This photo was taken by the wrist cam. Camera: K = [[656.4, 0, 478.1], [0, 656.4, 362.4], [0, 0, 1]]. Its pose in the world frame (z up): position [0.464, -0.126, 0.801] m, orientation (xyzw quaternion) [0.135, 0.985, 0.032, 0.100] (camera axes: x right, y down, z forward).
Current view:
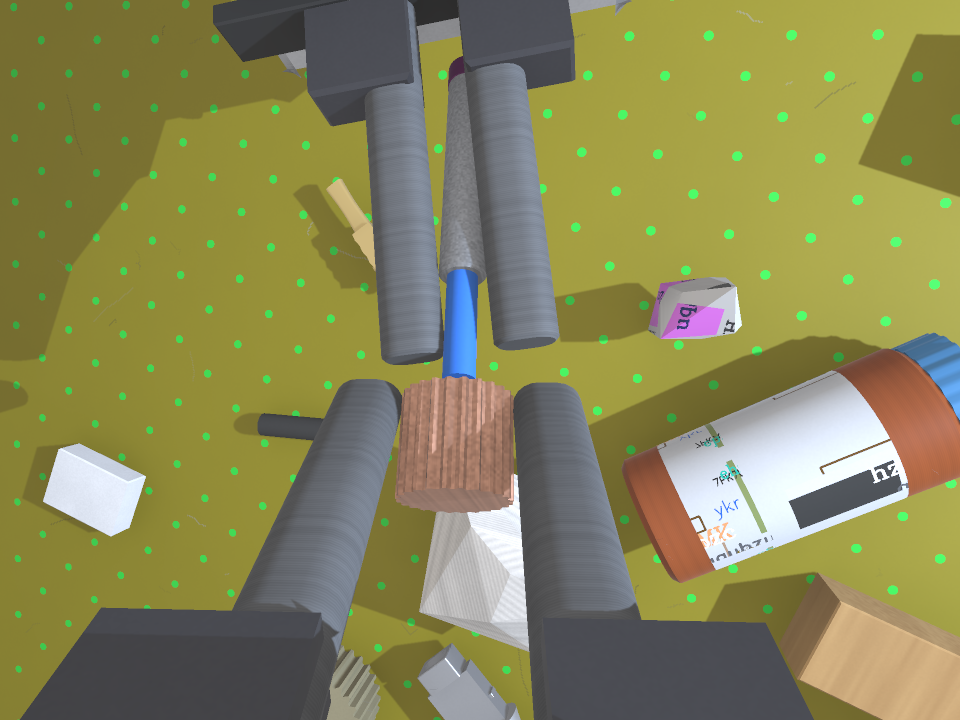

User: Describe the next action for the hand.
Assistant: It's lined up and straight, so slide it straight on.

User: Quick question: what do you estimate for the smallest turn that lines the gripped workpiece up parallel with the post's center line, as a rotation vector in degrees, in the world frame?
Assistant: [0, 0, 0]

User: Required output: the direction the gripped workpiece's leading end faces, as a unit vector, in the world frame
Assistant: [-0.17, -0.86, -0.48]

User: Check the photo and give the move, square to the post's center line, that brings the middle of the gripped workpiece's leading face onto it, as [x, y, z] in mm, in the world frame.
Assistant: [0.0, 0.0, 0.0]

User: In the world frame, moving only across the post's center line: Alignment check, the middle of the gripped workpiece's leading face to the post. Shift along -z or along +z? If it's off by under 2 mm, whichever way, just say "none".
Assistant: none
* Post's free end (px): [458, 379]
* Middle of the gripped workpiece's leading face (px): [458, 397]
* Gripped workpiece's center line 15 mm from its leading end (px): [455, 473]
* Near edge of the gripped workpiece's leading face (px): [458, 378]
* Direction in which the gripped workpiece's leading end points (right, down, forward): [0.02, -0.91, 0.40]
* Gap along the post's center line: 4 mm
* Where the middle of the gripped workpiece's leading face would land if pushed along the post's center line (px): [458, 379]
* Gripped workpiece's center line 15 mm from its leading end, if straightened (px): [455, 473]
